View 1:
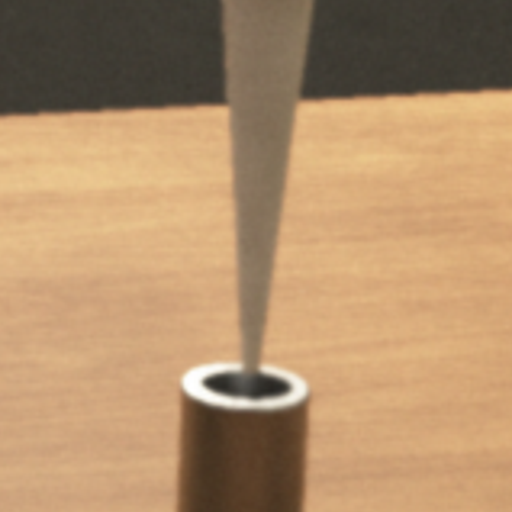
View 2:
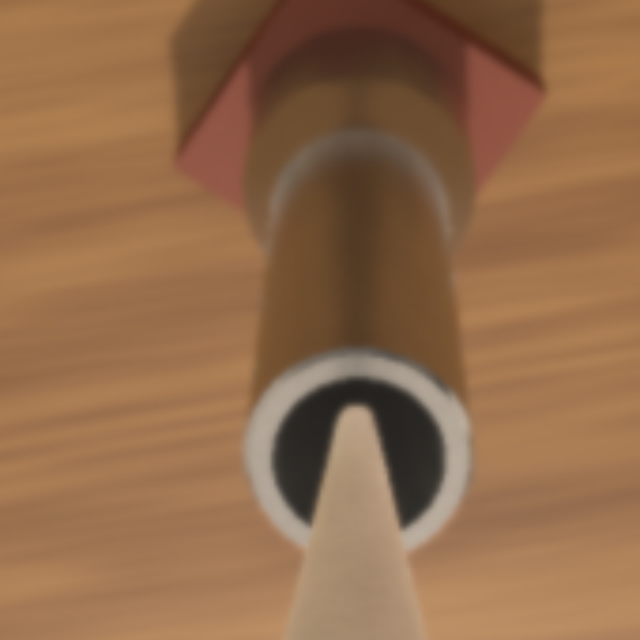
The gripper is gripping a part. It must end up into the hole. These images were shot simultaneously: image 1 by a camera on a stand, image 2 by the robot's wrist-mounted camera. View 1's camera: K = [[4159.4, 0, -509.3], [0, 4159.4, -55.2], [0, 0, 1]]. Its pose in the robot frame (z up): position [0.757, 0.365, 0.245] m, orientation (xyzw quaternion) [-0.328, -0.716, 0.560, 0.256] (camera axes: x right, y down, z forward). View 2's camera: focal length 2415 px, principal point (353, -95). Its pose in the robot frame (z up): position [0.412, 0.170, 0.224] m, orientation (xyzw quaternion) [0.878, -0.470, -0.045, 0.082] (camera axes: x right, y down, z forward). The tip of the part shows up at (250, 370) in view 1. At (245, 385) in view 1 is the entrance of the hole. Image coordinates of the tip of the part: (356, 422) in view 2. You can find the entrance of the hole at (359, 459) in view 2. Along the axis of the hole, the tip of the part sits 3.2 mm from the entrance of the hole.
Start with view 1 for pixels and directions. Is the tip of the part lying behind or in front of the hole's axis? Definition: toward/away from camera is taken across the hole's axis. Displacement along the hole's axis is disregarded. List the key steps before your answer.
View 1: tip at (250, 370), hole at (245, 385)
View 2: tip at (356, 422), hole at (359, 459)
Let g be the gap along the axis, d the offset away from view 1's camera, and s the offset to the right in view 1
s ≈ 0.4 mm
In view 1 it looks 1.7 mm out along the axis: 0.94 g + 0.34 d = 1.7
In view 2 it looks -2.2 mm out along the axis: 0.4 g + 0.91 d - 0.06 s = -2.2
Solving: g = 3.2 mm, d = -3.8 mm
=> In front
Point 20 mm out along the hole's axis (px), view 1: (253, 218)
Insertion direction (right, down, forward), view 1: [0.00, 0.97, 0.24]
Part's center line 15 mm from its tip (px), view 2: (355, 529)
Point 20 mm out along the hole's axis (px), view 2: (358, 609)
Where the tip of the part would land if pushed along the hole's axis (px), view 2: (356, 402)
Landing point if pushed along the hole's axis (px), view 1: (249, 396)
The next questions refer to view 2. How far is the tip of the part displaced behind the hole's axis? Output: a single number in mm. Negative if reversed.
-3.8
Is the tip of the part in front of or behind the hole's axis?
In front
